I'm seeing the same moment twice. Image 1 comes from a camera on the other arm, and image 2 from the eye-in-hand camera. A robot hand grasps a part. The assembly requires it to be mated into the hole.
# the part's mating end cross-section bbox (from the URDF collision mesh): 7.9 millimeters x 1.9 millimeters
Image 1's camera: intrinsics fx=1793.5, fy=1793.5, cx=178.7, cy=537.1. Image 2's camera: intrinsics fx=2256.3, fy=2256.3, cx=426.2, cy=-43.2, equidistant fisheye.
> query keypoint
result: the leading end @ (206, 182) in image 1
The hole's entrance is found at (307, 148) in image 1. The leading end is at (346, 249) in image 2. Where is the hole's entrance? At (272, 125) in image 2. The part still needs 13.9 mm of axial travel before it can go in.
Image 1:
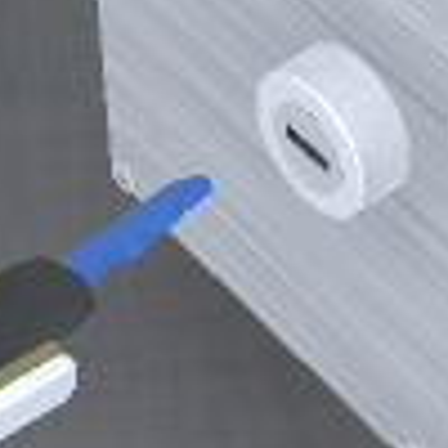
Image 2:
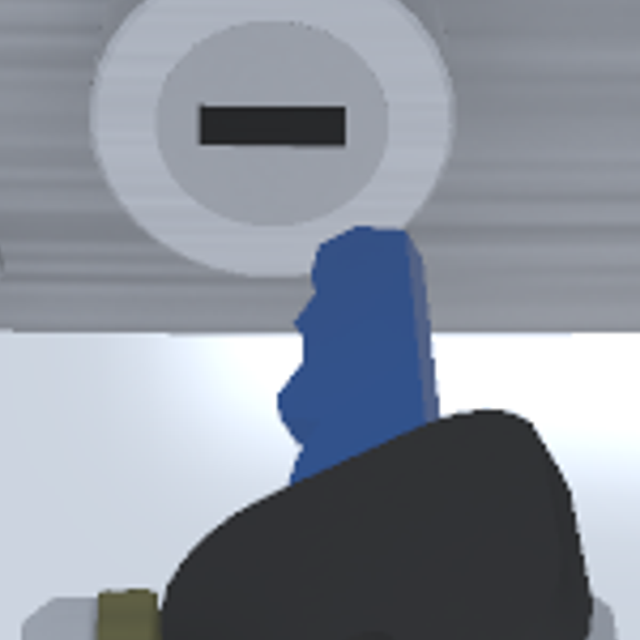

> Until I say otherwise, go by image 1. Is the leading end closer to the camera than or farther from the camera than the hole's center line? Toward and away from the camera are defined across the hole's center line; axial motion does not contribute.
Farther
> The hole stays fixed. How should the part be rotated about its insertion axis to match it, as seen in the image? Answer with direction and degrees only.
clockwise 29 degrees
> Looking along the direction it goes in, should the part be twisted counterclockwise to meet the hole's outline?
No.
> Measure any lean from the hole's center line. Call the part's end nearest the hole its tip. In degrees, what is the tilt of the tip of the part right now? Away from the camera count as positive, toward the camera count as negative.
-3°
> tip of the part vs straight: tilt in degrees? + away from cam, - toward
-3°
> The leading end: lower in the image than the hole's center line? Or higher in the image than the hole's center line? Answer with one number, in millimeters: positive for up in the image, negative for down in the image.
+3.4
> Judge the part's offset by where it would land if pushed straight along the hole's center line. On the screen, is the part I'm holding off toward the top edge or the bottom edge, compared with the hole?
top
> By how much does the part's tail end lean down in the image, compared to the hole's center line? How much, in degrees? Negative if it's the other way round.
+2
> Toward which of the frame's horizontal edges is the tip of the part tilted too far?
Toward the top edge
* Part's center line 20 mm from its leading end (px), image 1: (87, 265)
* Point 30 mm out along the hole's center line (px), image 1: (129, 263)
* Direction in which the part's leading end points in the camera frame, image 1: [0.78, -0.58, 0.24]
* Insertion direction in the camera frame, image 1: [0.78, -0.56, 0.29]
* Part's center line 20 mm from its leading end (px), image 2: (357, 453)
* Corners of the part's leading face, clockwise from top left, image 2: (318, 244), (357, 225), (374, 253), (335, 271)
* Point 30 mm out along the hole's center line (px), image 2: (270, 422)
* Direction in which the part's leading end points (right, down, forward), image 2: [-0.06, -0.36, 0.93]
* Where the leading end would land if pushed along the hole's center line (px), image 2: (340, 126)
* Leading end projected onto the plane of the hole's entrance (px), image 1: (287, 130)
